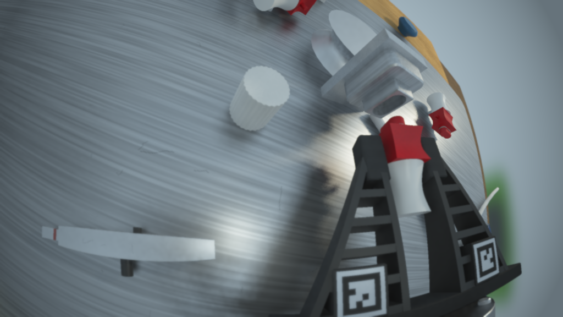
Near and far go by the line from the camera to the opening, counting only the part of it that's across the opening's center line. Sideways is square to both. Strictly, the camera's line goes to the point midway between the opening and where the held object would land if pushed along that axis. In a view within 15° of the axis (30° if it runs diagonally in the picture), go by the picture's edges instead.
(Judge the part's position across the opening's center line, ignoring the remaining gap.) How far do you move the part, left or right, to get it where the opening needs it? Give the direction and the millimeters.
1.1 mm right

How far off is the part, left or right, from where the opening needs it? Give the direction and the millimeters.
1.1 mm left

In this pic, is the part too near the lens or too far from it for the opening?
Too far

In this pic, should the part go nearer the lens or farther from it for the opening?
Nearer

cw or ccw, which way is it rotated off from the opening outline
ccw
